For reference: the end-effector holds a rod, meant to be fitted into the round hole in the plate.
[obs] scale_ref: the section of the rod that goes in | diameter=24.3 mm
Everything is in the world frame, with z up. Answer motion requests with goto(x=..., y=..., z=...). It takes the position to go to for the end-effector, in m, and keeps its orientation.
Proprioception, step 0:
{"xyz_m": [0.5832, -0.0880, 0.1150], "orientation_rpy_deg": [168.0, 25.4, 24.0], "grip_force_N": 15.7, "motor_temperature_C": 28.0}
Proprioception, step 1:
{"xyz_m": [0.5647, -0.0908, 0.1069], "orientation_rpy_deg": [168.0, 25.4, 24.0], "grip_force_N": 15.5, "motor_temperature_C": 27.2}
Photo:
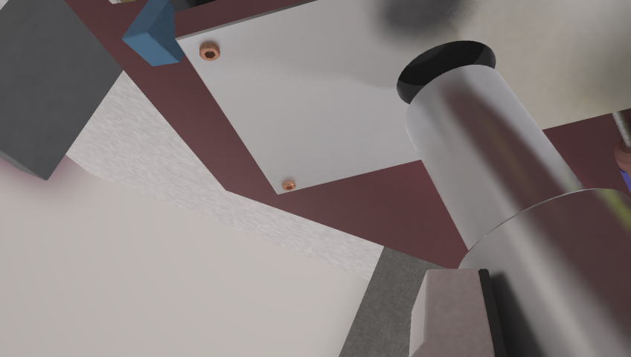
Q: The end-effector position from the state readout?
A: [0.5647, -0.0908, 0.1069]
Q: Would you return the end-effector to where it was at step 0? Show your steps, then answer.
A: Now at [0.5647, -0.0908, 0.1069]
Move by [0.0185, 0.0028, 0.0081]
x: 0.5647 + 0.0185 = 0.5832
y: -0.0908 + 0.0028 = -0.0880
z: 0.1069 + 0.0081 = 0.1150
Answer: goto(x=0.5832, y=-0.0880, z=0.1150)
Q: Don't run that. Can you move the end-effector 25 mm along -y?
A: goto(x=0.5647, y=-0.1158, z=0.1069)
